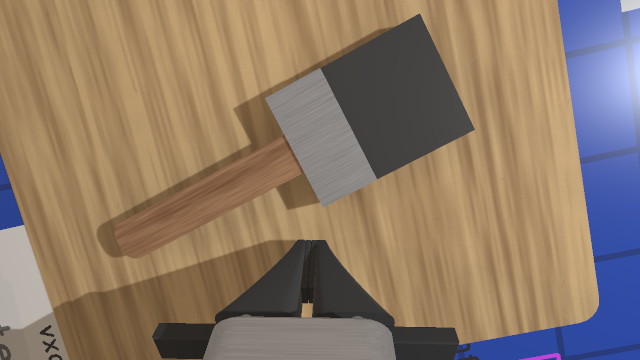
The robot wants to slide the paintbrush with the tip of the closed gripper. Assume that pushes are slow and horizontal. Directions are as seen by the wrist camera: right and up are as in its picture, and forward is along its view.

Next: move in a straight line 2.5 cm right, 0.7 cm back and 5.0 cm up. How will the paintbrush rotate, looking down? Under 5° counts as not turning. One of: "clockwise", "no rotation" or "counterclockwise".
counterclockwise
